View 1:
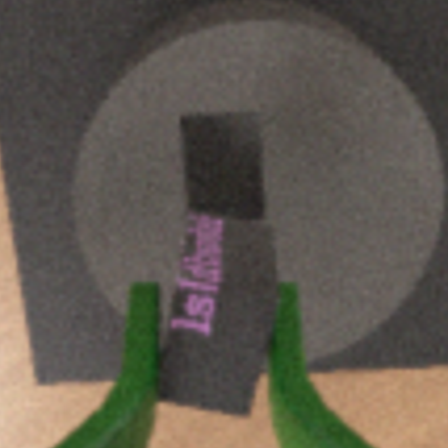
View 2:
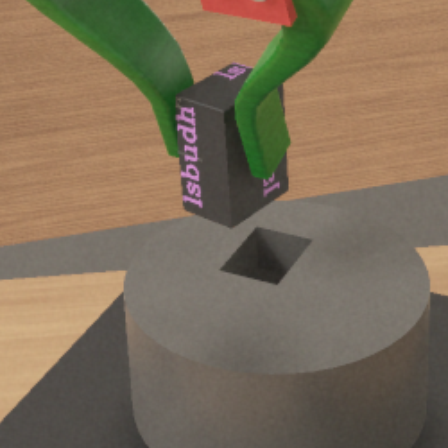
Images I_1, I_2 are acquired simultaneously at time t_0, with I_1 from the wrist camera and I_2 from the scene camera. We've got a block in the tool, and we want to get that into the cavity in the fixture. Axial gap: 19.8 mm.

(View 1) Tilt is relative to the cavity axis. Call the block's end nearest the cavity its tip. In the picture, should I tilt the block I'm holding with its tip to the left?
Yes

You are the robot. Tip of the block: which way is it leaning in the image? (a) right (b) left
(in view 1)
a

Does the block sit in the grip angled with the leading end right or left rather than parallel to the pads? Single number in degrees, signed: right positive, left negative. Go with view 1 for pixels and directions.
1.6

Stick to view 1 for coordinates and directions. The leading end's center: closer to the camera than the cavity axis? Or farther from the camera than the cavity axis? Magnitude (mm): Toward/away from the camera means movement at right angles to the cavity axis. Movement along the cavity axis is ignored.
farther, 11.1 mm

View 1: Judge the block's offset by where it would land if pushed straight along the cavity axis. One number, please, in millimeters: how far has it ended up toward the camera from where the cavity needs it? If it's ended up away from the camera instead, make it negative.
-11.1 mm

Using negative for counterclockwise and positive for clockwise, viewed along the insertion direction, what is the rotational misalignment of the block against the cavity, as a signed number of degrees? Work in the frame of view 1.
+14.2°

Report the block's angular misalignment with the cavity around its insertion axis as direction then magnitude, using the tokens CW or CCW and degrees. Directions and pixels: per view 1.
CW 14.2

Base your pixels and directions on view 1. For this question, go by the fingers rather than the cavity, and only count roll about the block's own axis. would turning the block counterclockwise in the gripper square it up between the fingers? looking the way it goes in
yes

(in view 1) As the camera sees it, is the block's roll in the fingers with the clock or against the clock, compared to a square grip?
with the clock
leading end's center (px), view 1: (219, 270)
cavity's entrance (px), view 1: (223, 168)
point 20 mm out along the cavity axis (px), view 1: (225, 205)
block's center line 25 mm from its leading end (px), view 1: (215, 344)
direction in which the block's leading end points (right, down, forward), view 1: [0.03, -0.42, 0.91]
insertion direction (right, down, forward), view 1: [0.00, -0.42, 0.91]
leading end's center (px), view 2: (236, 201)
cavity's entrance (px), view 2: (266, 254)
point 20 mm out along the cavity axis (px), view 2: (264, 177)
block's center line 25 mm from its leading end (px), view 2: (229, 95)
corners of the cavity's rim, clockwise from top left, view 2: (256, 226), (313, 239), (277, 285), (218, 270)
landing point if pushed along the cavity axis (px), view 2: (239, 278)
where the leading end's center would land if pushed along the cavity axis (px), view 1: (218, 227)

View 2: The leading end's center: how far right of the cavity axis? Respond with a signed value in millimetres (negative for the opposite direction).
-6.2

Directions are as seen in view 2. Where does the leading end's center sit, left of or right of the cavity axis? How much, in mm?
left, 6.2 mm
